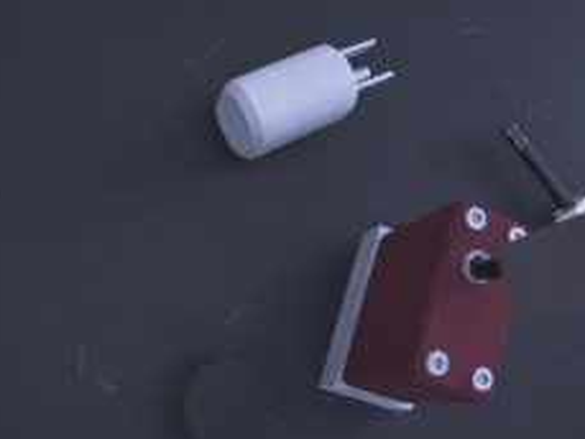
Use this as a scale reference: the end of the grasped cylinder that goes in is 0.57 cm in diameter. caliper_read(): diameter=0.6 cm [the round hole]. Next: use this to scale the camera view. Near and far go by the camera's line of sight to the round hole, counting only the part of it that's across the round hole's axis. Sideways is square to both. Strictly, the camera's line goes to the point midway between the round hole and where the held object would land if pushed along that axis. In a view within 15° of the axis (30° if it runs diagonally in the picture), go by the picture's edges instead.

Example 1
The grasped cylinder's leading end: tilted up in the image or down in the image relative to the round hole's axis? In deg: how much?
4.6 degrees up

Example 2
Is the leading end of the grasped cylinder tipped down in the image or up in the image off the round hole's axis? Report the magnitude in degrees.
4.6 degrees up

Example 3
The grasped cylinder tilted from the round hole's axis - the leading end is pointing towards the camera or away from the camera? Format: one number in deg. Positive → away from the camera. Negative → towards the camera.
6.0

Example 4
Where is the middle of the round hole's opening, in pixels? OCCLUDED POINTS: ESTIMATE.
[479, 266]

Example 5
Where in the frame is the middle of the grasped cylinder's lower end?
[481, 269]

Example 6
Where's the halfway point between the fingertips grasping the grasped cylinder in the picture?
[564, 272]

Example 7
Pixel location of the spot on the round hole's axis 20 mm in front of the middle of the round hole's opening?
[523, 254]

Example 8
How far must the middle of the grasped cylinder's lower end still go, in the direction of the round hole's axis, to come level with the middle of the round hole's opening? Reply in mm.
1 mm

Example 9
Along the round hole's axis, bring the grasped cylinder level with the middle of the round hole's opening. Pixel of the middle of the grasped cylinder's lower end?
[480, 269]
